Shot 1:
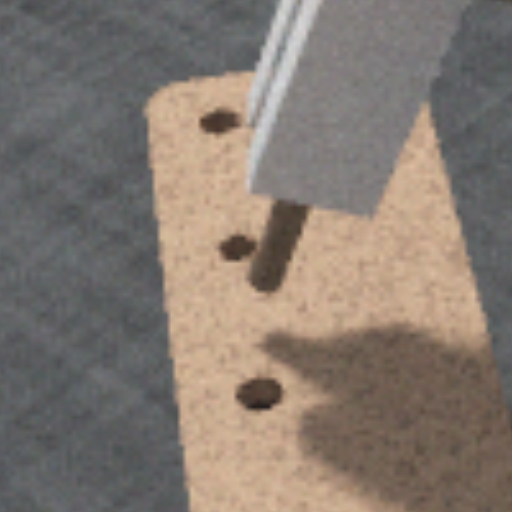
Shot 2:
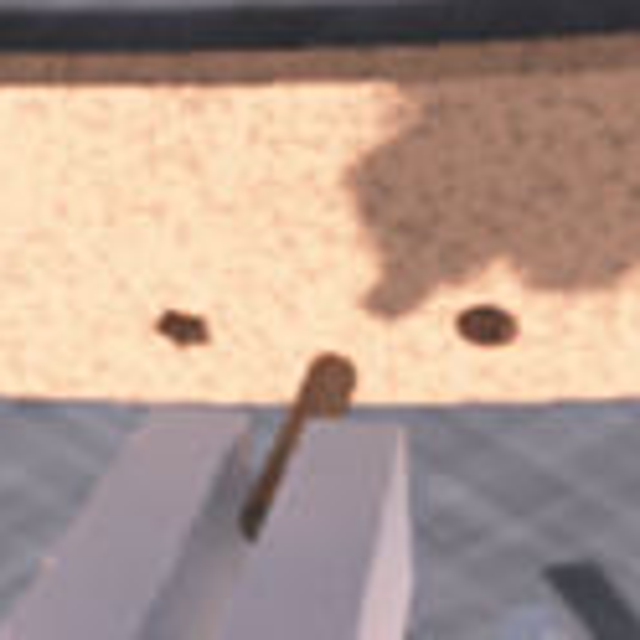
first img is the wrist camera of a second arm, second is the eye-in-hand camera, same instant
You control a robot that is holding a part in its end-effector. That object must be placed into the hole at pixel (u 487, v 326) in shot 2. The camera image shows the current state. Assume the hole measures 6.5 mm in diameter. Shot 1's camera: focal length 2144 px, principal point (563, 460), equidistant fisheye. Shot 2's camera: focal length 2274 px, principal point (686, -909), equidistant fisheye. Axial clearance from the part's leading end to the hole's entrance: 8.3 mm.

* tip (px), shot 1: (263, 282)
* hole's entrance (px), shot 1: (259, 393)
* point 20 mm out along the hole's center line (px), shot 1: (242, 288)
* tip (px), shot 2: (334, 372)
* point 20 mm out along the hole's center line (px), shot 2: (464, 484)
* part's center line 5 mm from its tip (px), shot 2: (324, 396)
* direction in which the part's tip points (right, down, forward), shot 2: [0.04, 0.08, 1.00]
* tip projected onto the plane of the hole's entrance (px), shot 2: (347, 310)
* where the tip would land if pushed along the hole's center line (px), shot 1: (269, 325)
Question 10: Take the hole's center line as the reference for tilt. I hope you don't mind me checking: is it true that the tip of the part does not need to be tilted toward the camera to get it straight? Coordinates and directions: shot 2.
No
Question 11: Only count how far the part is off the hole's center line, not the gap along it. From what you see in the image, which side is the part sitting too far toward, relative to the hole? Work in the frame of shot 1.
The right
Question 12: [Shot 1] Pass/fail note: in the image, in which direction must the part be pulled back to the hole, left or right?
Left
